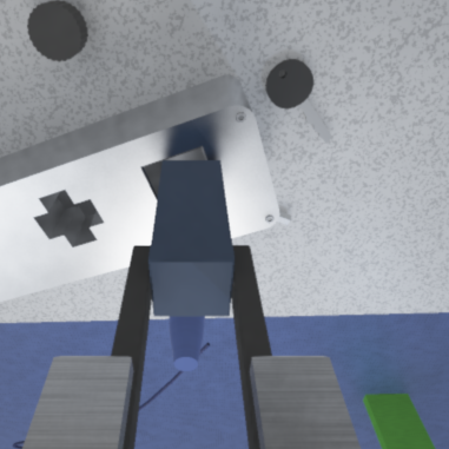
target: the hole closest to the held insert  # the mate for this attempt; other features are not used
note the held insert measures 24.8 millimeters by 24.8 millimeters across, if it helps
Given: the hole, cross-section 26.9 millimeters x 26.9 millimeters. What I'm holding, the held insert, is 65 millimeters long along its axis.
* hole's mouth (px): (182, 184)
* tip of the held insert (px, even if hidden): (191, 184)
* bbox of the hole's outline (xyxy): [143, 148, 219, 215]
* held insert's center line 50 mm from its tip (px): (191, 258)
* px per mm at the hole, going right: 2.2
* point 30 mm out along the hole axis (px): (180, 222)
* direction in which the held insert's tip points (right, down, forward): [0.00, -0.59, 0.81]
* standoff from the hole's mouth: 1.5 mm
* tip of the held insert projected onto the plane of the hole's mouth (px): (191, 183)
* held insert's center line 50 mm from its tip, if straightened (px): (191, 256)
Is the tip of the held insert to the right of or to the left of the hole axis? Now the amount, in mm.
right, 4.1 mm
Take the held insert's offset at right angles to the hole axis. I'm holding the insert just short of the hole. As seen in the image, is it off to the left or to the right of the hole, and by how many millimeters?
To the right, 4.1 mm
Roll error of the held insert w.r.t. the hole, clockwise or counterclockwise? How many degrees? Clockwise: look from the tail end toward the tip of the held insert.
clockwise, 20°
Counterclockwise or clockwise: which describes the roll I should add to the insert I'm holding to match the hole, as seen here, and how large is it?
Counterclockwise, 20°.
